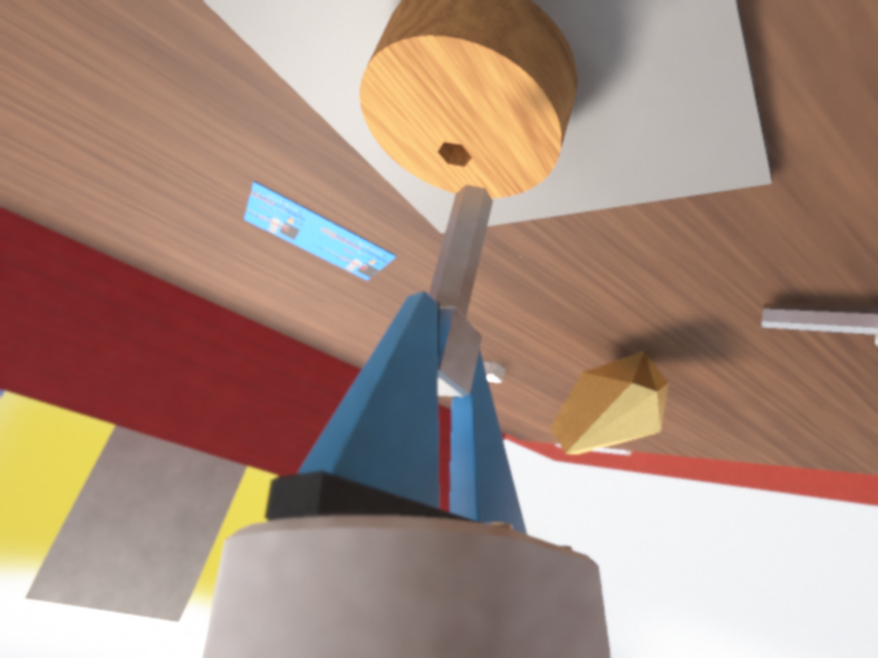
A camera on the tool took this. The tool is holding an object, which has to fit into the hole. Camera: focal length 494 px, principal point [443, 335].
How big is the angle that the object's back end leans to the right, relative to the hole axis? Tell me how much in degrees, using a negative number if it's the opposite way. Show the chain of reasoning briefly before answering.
Leading end at [474, 197]
30 mm back along its center line: [451, 290]
If it were straight, that would be at [442, 291]
The difference has a component of 7.9 px to the right
At about 3.88 px/mm, that's 7.9 / 3.88 = 2.0 mm
Its back end leans asin(2.0 / 30) = 4° that way, so its leading end points to the left
=> 4

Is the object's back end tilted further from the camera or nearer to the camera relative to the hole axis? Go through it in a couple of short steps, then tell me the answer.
Leading end at [474, 197]
30 mm back along its center line: [451, 290]
If it were straight, that would be at [442, 291]
The difference has a component of 3.4 px nearer to the camera
At about 1.55 px/mm, that's 3.4 / 1.55 = 2.2 mm
Its back end leans asin(2.2 / 30) = 4° that way, so its leading end points further from the camera
=> Nearer

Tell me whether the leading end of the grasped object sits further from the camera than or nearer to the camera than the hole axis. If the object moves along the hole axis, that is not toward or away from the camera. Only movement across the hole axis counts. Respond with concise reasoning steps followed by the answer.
Leading end at [474, 197], hole at [454, 154]
Gap along the axis ≈ 20.6 mm
Pushed straight in, it lands at [494, 139]
Its miss has a component of 28.4 px nearer to the camera
Scale that way ≈ 2.22 px/mm
Offset = 28.4 / 2.22 = 12.8 mm
=> Nearer

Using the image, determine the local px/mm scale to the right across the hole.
3.2

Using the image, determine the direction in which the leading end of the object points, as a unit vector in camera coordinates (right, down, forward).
[0.22, -0.90, 0.38]

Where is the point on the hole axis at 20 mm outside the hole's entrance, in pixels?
[435, 206]

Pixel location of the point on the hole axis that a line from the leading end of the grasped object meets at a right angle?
[434, 208]
